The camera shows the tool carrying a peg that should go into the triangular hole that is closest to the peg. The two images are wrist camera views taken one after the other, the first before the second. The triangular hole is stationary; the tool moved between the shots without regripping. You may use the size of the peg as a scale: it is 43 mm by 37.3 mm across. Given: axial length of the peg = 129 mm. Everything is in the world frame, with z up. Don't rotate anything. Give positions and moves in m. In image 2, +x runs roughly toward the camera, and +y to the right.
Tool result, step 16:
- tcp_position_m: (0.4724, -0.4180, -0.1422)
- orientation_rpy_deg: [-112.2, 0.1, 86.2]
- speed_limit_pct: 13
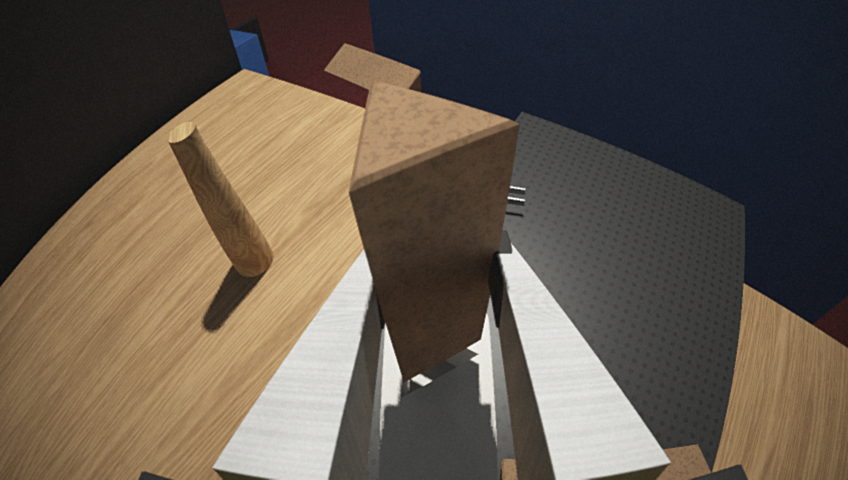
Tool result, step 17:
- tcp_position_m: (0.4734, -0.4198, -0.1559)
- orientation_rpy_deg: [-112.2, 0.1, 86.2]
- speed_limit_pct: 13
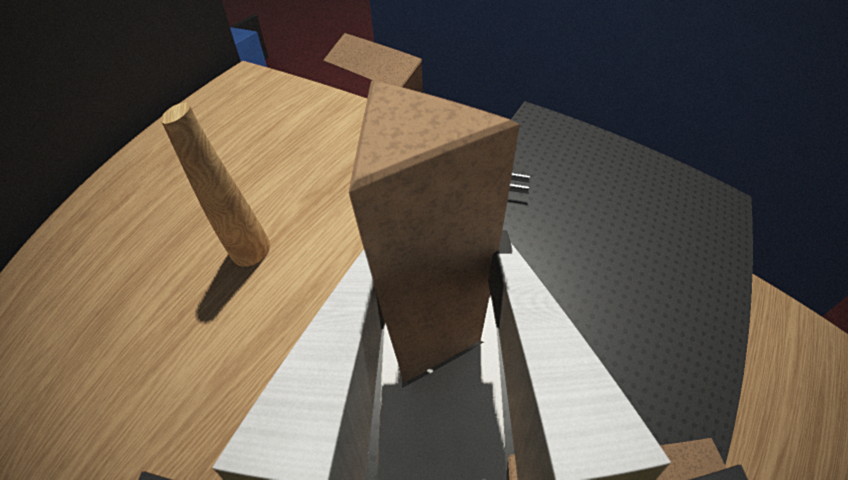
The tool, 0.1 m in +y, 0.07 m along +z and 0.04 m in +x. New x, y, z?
(0.5134, -0.3198, -0.0859)

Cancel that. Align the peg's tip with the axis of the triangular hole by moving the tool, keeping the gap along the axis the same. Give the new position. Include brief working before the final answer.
Now at (0.4734, -0.4198, -0.1559)
Move by (0.0007, -0.0001, 0.0000)
x: 0.4734 + 0.0007 = 0.4741
y: -0.4198 - 0.0001 = -0.4199
z: -0.1559 + 0.0000 = -0.1559
So: (0.4741, -0.4199, -0.1559)
